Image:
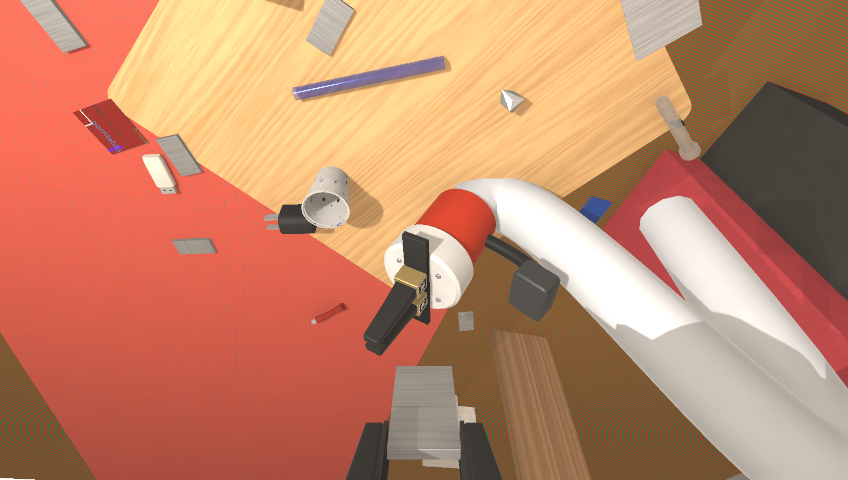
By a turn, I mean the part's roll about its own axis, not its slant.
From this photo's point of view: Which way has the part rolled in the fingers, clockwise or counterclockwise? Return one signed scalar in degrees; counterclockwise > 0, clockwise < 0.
0
